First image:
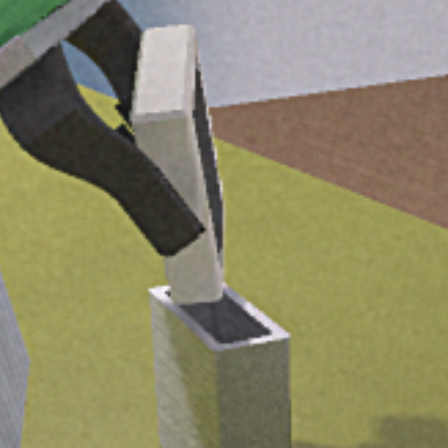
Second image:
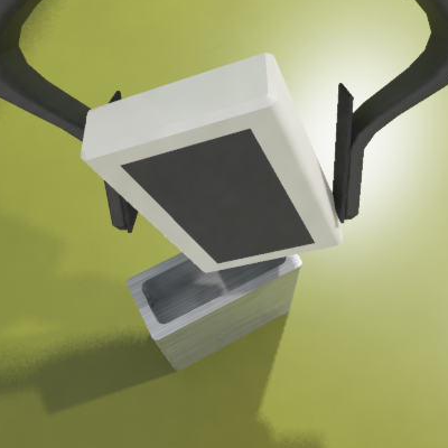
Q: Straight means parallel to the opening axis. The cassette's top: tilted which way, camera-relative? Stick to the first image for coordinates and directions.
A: Toward the camera.
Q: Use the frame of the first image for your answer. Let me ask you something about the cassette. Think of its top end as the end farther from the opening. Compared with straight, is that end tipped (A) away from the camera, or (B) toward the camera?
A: B
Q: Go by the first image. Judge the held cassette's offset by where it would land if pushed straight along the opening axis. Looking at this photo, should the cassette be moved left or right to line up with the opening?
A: It should be moved right.
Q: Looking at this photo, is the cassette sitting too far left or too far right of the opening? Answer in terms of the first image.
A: It's sitting too far left.
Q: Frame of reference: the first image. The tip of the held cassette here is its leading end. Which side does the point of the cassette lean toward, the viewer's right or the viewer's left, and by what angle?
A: The viewer's right, 7°
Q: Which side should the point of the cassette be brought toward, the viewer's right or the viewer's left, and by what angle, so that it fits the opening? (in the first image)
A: The viewer's left, 7°
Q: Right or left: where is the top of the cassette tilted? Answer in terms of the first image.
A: left
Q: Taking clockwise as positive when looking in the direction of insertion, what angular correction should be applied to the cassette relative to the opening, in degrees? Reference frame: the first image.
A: -26°
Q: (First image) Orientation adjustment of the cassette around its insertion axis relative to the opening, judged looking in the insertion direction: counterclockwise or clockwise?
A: counterclockwise
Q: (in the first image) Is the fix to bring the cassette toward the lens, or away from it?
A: Toward the lens, 16 mm.
